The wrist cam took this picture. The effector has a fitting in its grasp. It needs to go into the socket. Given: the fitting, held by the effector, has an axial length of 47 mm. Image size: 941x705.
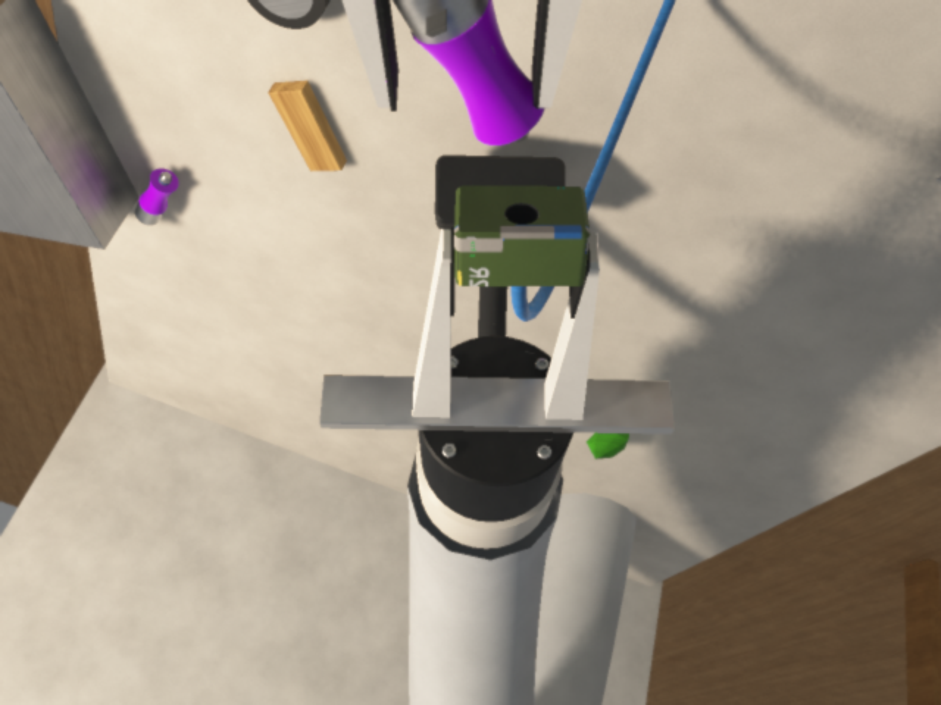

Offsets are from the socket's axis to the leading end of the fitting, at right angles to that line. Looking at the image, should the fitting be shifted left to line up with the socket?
No
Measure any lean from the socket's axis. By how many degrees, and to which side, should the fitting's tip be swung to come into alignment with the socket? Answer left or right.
24 degrees, left
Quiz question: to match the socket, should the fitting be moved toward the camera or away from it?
Away from it
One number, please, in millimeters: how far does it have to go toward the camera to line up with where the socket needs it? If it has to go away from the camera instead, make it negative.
-6 mm
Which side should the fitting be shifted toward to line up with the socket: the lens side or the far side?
the far side
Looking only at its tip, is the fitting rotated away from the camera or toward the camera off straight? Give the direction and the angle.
Away from the camera, 13°
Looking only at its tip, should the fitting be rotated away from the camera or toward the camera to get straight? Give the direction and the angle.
Toward the camera, 13°
